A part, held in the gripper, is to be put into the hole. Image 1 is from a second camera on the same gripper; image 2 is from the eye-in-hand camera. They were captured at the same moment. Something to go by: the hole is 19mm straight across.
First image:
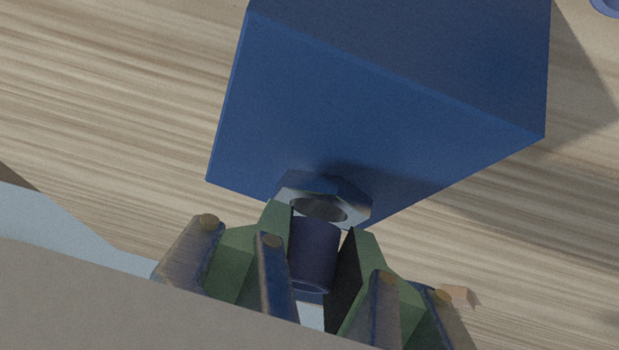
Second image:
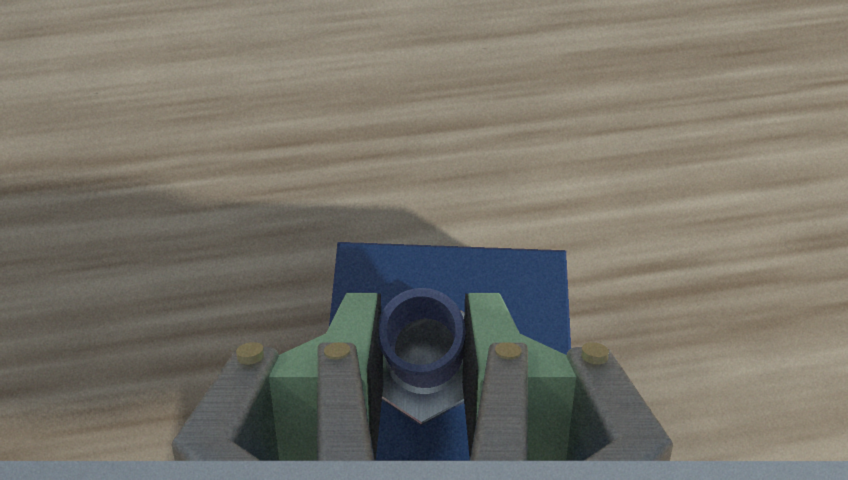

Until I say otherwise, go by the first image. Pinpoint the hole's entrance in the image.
(318, 210)
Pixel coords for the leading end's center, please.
(312, 226)
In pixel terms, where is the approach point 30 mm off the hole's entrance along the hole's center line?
(292, 306)
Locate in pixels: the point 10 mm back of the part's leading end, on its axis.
(306, 257)
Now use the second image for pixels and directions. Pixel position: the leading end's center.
(425, 348)
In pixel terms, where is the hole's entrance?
(424, 353)
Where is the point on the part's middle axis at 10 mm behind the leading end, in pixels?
(423, 339)
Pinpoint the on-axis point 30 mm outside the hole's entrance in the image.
(424, 323)
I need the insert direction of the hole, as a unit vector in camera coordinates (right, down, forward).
[0.00, 0.37, 0.93]
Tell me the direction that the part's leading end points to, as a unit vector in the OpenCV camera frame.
[0.05, 0.37, 0.93]
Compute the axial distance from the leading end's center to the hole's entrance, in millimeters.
5
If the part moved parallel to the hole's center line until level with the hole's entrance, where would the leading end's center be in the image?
(425, 352)
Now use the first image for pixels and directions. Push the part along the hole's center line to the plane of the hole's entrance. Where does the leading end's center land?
(317, 210)
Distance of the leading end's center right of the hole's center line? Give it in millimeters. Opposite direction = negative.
0
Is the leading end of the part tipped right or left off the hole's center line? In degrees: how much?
3 degrees left
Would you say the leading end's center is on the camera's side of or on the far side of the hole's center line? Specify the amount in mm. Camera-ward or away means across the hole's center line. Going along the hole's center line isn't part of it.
0 mm
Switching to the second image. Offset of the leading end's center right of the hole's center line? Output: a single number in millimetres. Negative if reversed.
0
